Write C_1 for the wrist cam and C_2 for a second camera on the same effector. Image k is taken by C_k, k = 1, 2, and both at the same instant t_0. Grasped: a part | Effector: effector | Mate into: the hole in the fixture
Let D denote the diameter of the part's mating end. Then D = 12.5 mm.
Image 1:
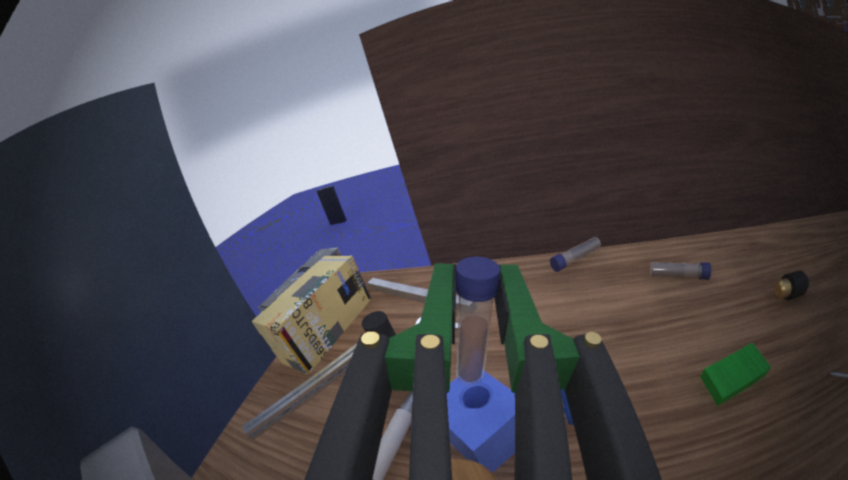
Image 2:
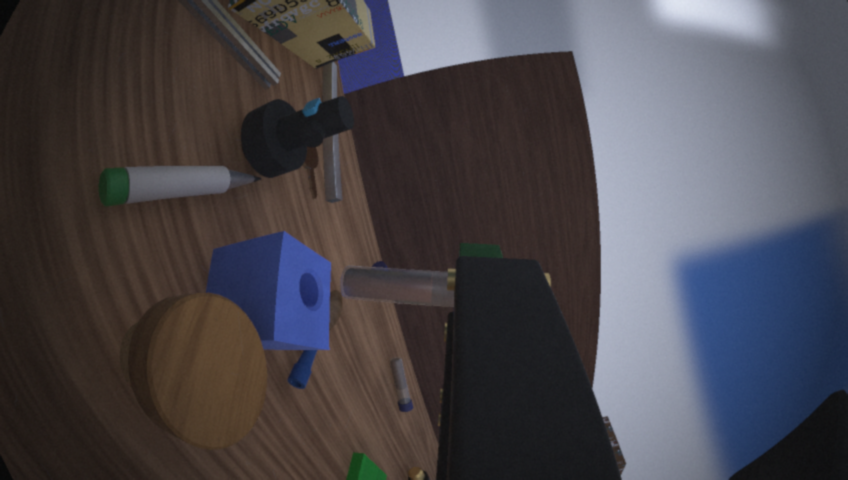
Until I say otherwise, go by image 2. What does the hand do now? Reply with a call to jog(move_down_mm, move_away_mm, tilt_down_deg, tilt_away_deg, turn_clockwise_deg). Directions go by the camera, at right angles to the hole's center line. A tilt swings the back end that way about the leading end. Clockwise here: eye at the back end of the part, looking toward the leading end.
jog(1.4, -2.0, -12, -8, 0)
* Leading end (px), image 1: [469, 374]
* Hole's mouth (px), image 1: [475, 395]
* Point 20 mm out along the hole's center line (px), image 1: [467, 371]
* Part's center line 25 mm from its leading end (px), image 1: [473, 337]
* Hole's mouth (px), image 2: [312, 289]
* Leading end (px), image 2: [345, 281]
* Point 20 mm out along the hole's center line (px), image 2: [357, 284]
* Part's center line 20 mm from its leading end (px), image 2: [397, 285]
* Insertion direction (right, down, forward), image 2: [-0.97, 0.16, 0.17]
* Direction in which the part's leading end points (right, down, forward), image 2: [-1.00, -0.05, 0.05]
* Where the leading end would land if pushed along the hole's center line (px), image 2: [314, 285]
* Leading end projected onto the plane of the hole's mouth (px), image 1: [475, 391]
